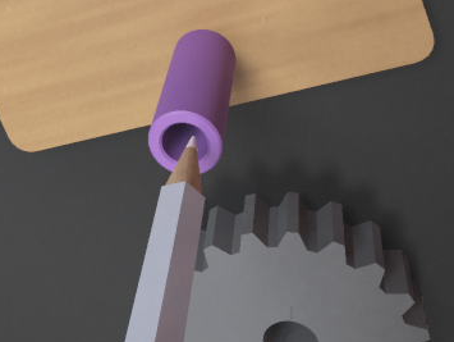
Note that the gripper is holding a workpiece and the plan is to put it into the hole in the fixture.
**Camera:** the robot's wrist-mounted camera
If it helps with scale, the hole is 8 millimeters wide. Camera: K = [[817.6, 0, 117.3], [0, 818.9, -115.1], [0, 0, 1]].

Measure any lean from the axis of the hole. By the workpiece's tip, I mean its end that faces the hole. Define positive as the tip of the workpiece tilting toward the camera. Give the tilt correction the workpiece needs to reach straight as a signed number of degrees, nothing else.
2

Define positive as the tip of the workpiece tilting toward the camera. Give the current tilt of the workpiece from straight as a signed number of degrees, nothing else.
-2

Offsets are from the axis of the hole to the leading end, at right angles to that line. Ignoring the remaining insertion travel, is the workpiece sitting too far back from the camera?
No.

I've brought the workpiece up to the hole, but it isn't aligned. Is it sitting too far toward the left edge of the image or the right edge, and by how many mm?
The right edge, 1.2 mm

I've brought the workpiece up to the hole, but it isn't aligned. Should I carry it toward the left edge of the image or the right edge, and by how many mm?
The left edge, 1.2 mm

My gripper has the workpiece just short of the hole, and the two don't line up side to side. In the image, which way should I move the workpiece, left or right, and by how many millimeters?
Left, 1.2 mm
